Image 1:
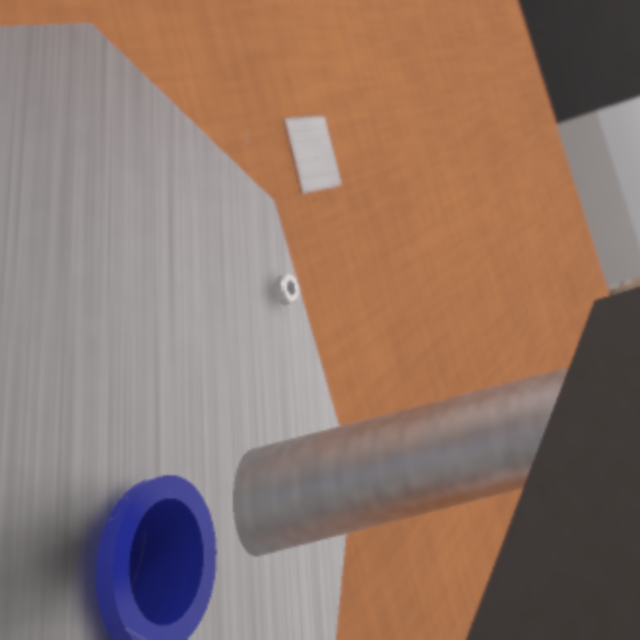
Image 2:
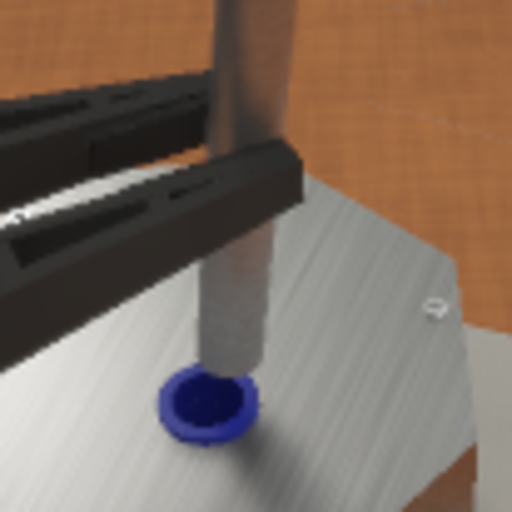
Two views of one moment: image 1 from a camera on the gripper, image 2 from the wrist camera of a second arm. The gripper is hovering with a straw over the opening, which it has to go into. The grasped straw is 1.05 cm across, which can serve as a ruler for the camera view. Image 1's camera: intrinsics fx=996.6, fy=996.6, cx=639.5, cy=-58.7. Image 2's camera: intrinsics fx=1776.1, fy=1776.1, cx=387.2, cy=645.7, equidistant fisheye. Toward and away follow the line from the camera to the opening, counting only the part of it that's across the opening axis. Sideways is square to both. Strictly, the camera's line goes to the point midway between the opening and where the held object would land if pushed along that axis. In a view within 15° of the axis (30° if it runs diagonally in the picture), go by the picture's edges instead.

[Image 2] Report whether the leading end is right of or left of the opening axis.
Right
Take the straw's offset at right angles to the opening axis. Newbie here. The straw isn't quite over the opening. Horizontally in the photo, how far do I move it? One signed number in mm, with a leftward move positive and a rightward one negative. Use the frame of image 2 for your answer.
+4.4 mm
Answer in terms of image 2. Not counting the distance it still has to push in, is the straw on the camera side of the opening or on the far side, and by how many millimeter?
On the far side, 1.5 mm.
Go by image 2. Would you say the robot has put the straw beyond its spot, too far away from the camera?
Yes
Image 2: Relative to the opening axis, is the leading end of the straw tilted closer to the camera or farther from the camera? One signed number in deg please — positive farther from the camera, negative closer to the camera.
4.4
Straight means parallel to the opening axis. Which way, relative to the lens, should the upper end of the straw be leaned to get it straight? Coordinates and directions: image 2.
Away from the lens
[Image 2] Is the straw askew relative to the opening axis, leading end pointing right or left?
Left
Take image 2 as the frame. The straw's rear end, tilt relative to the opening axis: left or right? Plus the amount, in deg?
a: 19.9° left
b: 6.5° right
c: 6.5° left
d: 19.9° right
b
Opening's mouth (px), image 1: (168, 559)
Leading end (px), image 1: (256, 501)
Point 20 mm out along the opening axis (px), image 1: (339, 511)
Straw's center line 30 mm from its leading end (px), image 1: (522, 432)
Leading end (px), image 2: (229, 352)
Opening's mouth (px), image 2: (207, 399)
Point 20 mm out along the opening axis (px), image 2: (196, 310)
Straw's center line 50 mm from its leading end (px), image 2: (246, 116)
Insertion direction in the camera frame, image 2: [0.01, 0.56, 0.83]
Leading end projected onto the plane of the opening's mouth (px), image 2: (234, 388)
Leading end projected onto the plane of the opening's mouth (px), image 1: (187, 521)
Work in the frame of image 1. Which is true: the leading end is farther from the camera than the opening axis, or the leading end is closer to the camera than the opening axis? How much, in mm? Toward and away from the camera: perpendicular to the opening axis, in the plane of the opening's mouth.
Farther, 3.4 mm
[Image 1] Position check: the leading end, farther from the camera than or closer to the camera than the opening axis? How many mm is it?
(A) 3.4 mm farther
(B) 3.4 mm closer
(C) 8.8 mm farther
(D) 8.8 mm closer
A
